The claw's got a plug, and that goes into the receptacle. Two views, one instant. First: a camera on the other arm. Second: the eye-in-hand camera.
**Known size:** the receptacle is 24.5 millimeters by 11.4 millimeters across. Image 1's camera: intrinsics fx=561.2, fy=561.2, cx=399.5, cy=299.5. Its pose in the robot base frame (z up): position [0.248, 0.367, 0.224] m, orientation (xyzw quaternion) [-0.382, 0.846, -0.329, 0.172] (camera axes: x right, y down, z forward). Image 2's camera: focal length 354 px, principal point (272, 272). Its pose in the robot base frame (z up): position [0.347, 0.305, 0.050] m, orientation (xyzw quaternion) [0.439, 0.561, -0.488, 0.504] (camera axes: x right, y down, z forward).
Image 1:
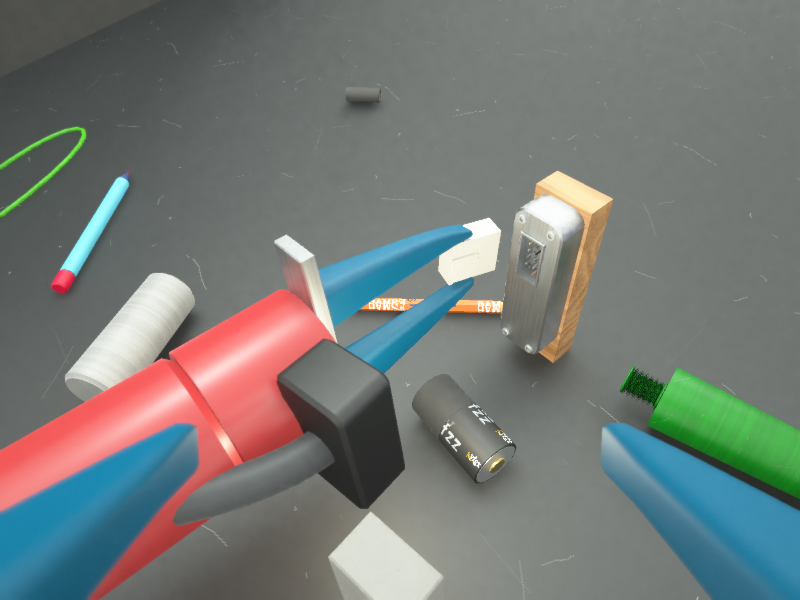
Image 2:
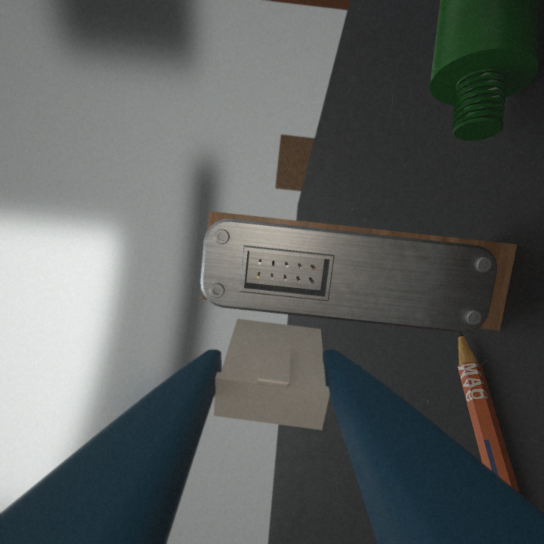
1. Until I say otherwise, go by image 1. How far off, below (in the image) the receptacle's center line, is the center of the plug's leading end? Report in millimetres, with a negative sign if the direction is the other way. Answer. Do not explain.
-16.0
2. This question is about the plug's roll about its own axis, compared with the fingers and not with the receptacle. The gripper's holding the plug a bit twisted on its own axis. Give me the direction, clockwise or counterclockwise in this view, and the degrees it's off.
Clockwise, 6°
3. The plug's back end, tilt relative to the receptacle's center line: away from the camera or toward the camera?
away
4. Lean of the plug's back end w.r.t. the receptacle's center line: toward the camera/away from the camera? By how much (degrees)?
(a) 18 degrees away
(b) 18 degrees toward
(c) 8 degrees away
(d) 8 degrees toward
c
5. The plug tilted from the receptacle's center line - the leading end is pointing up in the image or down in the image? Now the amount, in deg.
15 degrees down
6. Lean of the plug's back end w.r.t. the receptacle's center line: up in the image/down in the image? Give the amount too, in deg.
15 degrees up
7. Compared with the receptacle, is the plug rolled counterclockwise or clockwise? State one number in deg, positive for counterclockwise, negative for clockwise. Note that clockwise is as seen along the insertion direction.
0
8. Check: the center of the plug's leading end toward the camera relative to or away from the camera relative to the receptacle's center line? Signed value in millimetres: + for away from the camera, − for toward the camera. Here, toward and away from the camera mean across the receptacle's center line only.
+9.9
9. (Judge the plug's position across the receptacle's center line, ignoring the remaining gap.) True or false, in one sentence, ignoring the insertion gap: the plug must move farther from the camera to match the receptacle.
False, it must not move farther from the camera.
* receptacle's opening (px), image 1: (528, 260)
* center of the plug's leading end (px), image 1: (492, 244)
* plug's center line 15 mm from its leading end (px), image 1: (465, 252)
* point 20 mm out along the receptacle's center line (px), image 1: (499, 281)
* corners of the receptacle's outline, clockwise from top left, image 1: (522, 234), (541, 246), (534, 285), (516, 273)
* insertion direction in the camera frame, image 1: [0.76, -0.49, 0.43]
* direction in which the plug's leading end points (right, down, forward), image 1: [0.92, -0.28, 0.28]
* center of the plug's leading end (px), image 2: (277, 338)
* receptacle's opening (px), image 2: (286, 273)
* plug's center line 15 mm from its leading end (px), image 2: (273, 373)
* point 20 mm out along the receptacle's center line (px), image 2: (290, 285)
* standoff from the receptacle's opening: 4.4 mm
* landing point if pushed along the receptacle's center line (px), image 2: (276, 334)
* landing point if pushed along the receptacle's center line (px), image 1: (498, 240)
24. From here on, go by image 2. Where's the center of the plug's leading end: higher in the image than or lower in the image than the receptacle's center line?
lower
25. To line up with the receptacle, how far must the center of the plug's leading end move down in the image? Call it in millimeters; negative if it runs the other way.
-18.6
